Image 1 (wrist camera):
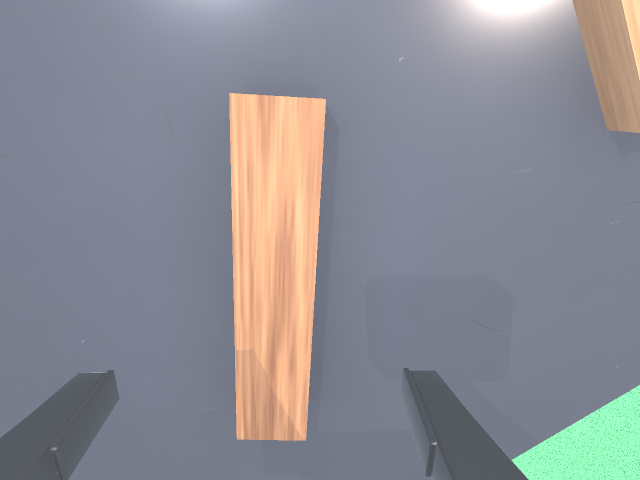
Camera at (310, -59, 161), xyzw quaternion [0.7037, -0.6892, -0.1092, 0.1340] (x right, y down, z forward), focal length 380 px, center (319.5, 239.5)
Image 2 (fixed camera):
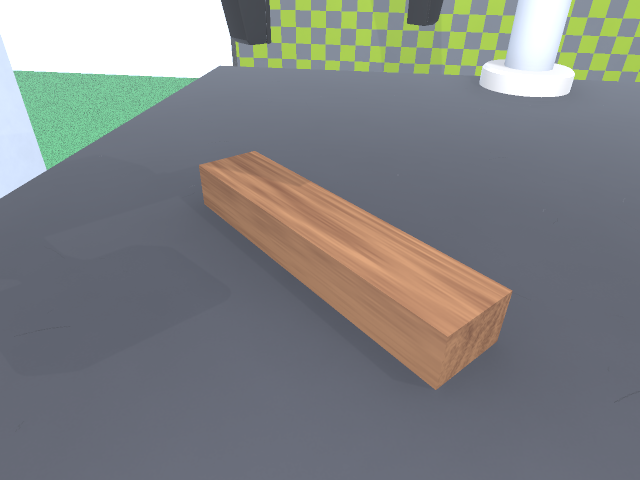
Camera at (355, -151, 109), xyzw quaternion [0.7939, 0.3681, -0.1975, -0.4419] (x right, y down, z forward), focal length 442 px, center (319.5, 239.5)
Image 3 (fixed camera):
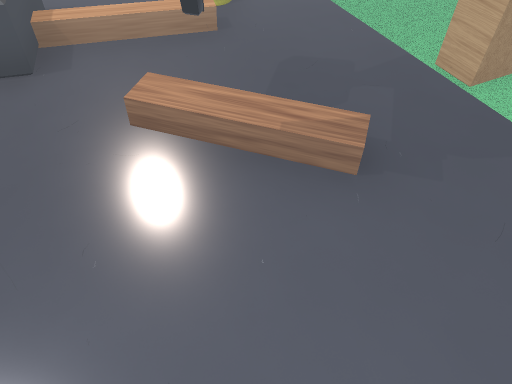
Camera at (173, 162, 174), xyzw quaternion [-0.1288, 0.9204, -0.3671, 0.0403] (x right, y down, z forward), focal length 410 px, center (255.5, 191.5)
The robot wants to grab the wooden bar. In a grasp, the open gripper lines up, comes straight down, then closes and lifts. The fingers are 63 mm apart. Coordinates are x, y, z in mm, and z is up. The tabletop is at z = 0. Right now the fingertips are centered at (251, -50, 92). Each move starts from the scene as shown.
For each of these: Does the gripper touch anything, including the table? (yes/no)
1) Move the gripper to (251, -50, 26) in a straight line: no
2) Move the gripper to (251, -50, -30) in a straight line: yes
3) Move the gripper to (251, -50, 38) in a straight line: no
